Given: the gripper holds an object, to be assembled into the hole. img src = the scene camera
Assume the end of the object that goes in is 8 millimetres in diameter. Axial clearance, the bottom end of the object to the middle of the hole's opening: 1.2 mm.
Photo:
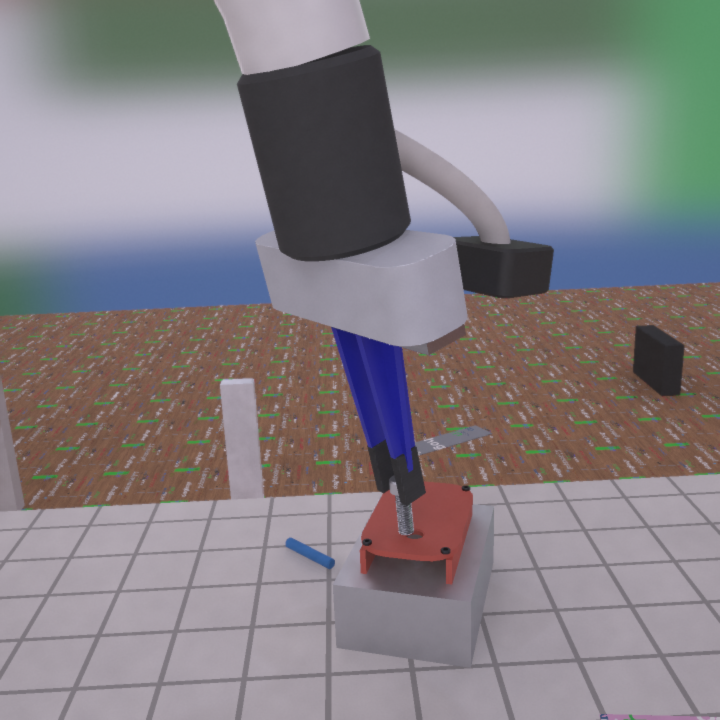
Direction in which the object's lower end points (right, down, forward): [0.11, 0.95, 0.28]
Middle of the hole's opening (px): (414, 533)
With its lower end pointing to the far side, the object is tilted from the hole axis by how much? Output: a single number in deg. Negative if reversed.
0
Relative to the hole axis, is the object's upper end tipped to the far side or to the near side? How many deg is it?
0 deg
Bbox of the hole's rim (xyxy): [406, 529, 423, 538]
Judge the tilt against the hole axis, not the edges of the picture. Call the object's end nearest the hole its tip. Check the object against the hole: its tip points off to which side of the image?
Right
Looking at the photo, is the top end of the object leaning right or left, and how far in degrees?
Left, 4°
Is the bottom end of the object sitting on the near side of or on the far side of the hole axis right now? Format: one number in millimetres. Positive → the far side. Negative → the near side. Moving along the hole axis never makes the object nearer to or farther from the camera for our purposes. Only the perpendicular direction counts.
-0.3
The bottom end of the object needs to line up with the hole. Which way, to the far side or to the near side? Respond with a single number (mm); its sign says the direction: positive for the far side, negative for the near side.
0.3
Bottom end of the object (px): (406, 531)
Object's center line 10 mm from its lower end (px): (404, 514)
